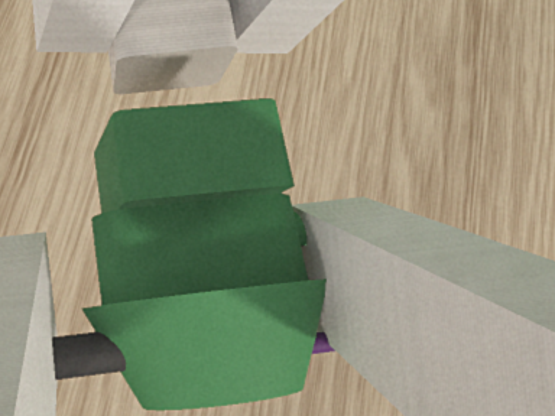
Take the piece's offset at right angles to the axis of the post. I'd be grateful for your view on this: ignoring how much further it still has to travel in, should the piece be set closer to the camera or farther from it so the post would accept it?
farther
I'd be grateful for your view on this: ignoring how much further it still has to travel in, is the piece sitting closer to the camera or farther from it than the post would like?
closer
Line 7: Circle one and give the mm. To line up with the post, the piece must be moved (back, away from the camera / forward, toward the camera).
Back, away from the camera, 5.2 mm
